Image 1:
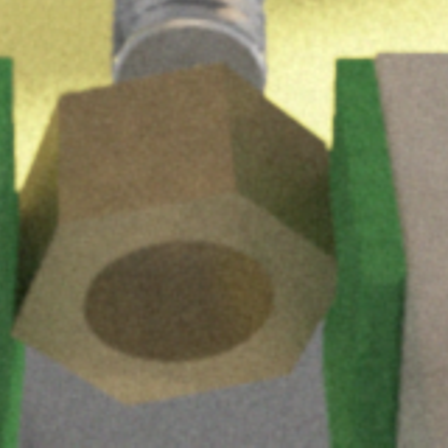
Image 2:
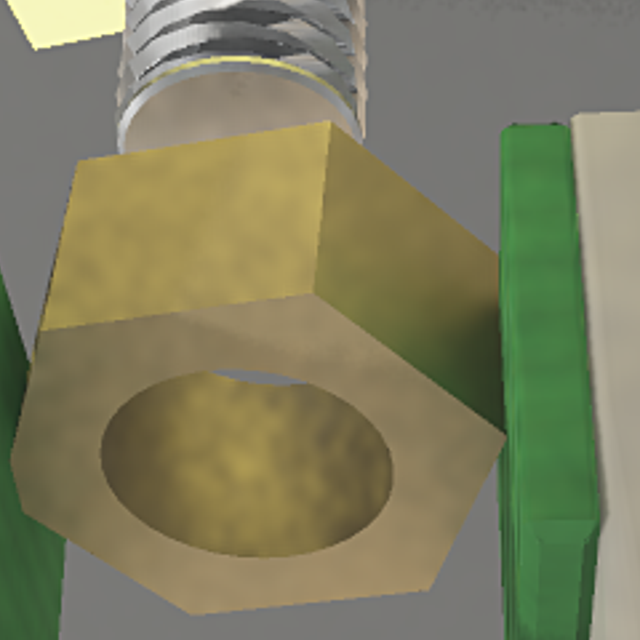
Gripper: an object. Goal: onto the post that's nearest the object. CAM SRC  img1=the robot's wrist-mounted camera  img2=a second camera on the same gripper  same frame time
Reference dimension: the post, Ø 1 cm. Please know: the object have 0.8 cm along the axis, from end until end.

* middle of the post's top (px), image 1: x=190, y=84
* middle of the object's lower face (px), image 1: x=170, y=167
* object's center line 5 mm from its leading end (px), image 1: x=175, y=244
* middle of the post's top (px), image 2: x=240, y=152
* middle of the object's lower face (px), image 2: x=268, y=293
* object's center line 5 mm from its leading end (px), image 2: x=256, y=393
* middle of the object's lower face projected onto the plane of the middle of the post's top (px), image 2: x=271, y=155
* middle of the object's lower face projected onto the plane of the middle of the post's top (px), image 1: x=170, y=81
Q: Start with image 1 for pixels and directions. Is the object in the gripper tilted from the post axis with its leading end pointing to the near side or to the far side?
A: near side
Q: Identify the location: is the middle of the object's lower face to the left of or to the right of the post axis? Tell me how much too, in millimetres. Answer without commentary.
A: left, 1.2 mm
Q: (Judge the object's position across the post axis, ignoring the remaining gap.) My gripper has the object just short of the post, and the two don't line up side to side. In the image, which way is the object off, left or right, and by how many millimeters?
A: Left, 1.2 mm
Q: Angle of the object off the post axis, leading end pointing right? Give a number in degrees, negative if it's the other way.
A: -3
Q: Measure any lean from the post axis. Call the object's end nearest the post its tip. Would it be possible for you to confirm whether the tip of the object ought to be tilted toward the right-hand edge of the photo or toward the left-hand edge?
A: It ought to be tilted toward the right-hand edge.
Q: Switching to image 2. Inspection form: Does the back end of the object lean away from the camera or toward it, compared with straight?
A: The back end leans 6° toward the camera.
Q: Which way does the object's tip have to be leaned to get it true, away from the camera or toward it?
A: Toward
